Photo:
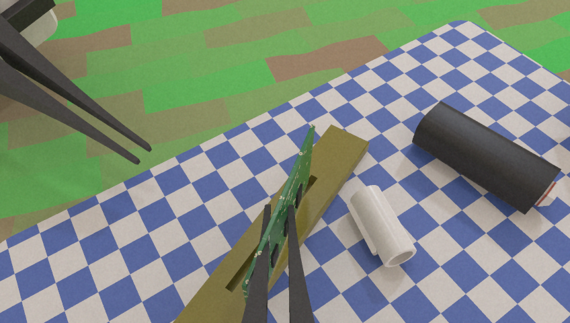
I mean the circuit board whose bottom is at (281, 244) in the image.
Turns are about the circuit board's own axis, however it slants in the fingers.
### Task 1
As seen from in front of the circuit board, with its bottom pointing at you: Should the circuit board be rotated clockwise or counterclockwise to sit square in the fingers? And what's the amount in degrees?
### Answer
clockwise, 20 deg
